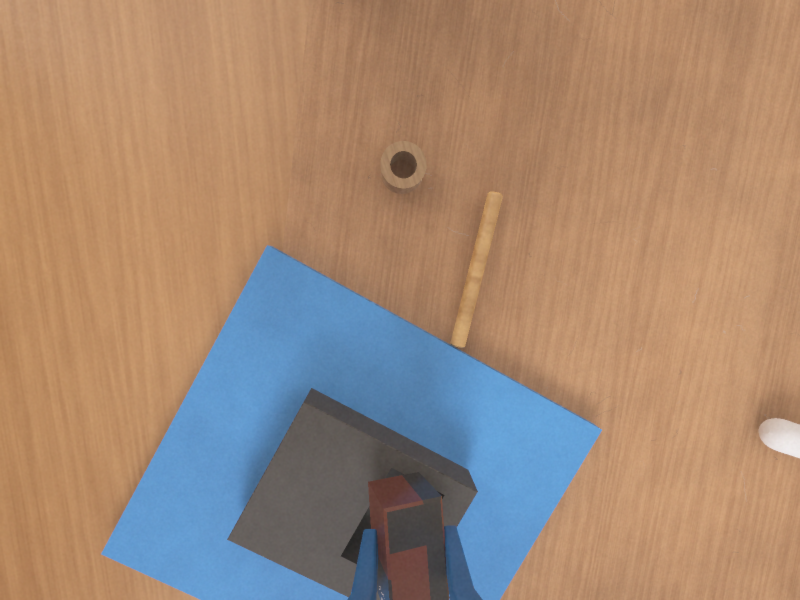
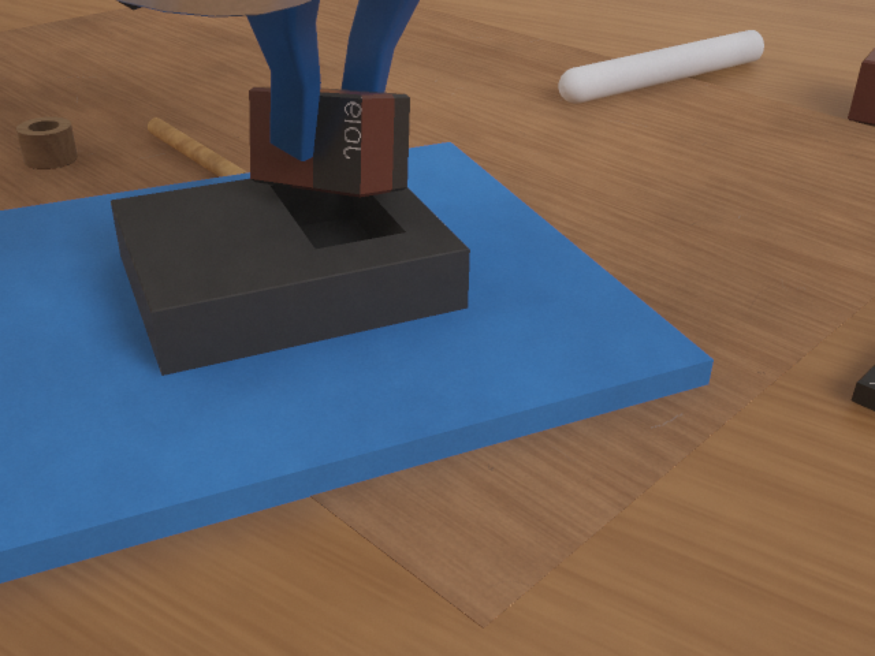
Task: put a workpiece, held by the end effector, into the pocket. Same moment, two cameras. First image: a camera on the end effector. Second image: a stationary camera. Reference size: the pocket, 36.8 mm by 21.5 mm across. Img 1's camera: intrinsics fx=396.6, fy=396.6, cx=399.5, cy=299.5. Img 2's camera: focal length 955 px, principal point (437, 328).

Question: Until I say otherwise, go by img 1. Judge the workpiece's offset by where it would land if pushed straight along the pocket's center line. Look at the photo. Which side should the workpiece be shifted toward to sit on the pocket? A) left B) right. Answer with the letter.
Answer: A
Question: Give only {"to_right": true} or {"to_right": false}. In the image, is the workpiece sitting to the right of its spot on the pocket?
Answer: {"to_right": true}
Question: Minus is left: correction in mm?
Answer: -1.4 mm
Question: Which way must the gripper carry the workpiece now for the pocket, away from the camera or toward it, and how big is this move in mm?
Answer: Away from the camera, 2.9 mm.
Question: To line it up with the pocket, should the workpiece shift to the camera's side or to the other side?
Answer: the other side
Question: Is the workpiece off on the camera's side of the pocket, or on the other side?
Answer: the camera's side
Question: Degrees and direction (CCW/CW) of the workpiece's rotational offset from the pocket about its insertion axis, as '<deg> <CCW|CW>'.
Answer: 32 CCW
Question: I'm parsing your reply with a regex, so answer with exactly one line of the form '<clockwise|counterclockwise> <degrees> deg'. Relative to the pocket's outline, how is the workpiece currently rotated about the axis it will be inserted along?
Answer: counterclockwise 32 deg
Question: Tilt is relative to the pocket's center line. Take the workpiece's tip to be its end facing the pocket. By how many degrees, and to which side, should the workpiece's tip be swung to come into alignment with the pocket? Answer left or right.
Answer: 14 degrees, right
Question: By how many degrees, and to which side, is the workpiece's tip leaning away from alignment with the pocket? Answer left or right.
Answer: 14 degrees, left
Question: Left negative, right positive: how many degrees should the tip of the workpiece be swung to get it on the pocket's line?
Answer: 14°
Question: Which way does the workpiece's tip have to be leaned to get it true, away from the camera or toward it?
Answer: Toward
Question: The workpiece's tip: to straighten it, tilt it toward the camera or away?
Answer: Toward, by 8°.
